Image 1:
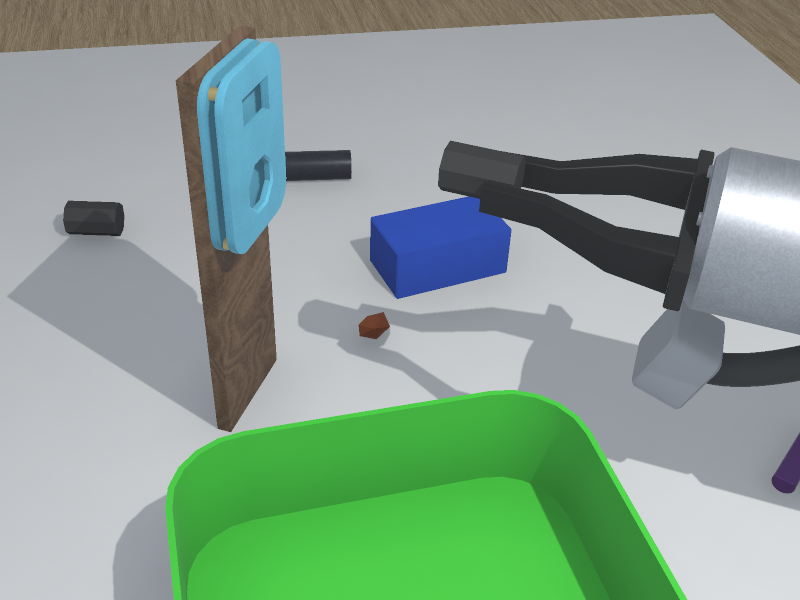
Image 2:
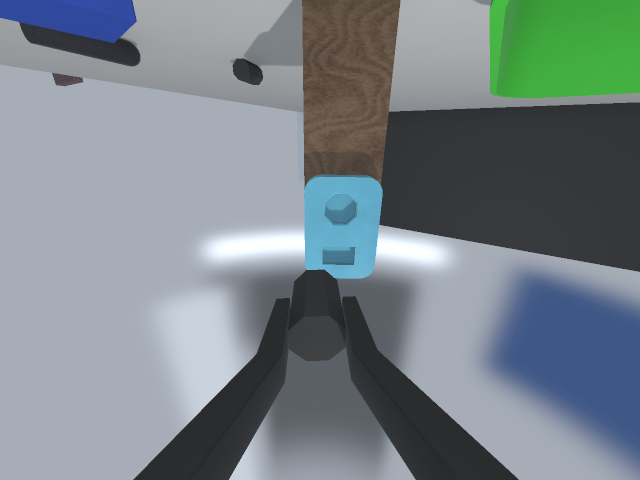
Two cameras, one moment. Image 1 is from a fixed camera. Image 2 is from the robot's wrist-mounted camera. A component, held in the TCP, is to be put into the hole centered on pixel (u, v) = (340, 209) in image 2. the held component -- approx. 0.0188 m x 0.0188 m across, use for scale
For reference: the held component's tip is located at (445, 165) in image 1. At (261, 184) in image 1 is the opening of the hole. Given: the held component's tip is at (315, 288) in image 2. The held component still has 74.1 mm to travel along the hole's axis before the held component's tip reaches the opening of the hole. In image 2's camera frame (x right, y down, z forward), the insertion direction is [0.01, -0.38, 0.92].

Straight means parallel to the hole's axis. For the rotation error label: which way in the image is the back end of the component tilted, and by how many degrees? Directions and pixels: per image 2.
Right, 2°
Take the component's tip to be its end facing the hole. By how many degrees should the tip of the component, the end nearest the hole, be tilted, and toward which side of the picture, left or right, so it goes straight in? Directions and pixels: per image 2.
2° to the right
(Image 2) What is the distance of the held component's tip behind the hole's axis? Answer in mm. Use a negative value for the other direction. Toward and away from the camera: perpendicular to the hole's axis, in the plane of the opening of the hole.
14.1
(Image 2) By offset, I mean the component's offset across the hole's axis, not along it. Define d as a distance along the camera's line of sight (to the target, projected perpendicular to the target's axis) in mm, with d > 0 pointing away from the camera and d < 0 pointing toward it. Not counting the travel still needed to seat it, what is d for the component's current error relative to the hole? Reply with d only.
14.1
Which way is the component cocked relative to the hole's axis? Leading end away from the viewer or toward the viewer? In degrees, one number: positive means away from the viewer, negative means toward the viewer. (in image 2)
0
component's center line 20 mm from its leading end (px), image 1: (493, 176)
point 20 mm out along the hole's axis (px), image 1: (306, 193)
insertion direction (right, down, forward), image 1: [-0.96, -0.21, 0.21]
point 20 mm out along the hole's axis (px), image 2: (342, 218)
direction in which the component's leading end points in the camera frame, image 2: [-0.03, -0.37, 0.93]
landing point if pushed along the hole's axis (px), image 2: (318, 230)
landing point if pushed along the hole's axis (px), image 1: (274, 134)
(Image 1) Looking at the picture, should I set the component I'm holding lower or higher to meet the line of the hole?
lower
